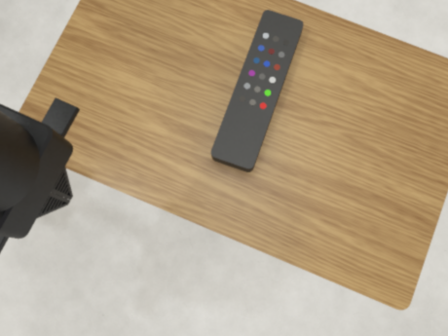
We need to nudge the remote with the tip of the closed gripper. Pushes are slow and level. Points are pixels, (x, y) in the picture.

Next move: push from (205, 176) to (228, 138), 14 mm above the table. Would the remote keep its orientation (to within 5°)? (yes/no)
yes

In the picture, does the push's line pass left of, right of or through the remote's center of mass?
Through it

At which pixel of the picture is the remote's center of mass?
(258, 89)

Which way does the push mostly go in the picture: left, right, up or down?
up
